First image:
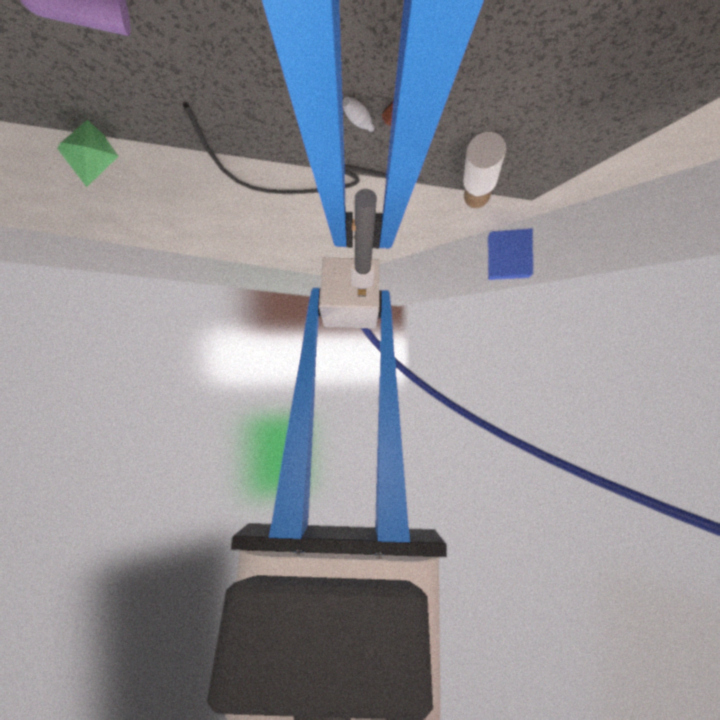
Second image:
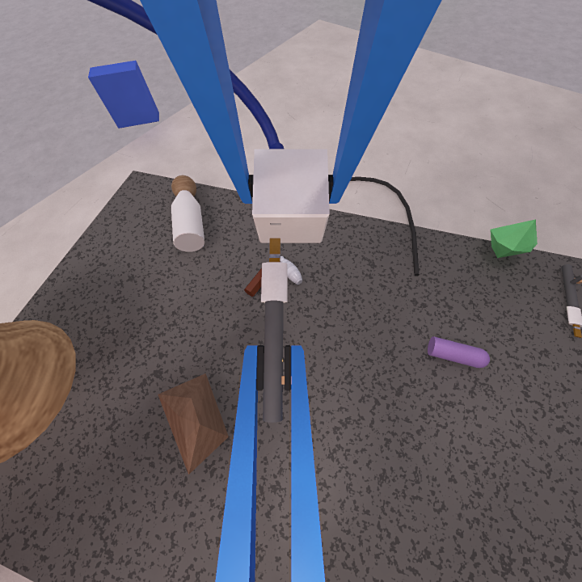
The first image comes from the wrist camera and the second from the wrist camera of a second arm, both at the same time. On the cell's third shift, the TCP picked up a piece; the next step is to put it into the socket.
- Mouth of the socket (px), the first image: (361, 295)
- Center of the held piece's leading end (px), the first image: (361, 293)
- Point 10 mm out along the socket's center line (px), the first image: (362, 285)
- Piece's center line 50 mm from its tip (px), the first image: (364, 227)
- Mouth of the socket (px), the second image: (275, 224)
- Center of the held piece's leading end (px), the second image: (275, 238)
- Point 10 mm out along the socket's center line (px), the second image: (275, 248)
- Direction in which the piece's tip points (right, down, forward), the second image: [0.00, -0.98, 0.22]
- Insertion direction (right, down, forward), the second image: [0.00, -0.98, 0.22]
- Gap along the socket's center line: 7.2 mm
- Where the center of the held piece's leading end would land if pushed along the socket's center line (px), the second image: (275, 221)
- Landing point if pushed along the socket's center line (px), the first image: (361, 300)

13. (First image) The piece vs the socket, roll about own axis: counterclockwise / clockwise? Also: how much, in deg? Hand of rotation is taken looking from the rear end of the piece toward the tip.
Hard to tell from this view: somewhere between 22 degrees clockwise and 9 degrees counterclockwise. I'd look again from closer, or from another side.

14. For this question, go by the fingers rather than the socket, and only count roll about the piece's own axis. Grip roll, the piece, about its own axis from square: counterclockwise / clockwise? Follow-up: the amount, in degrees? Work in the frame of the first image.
Unclear from this view: probably between 14 degrees clockwise and 18 degrees counterclockwise. I'd look again from closer, or from another side.

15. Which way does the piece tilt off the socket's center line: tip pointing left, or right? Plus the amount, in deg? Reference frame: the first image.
0 degrees

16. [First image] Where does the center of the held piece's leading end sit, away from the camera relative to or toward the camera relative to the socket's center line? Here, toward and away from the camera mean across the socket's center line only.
Toward

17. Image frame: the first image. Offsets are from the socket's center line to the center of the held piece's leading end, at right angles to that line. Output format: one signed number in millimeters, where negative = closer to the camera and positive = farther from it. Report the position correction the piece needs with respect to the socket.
2.7

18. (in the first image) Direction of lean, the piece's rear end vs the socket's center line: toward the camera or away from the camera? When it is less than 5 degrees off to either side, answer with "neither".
neither

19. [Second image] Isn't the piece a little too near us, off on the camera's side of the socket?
Yes
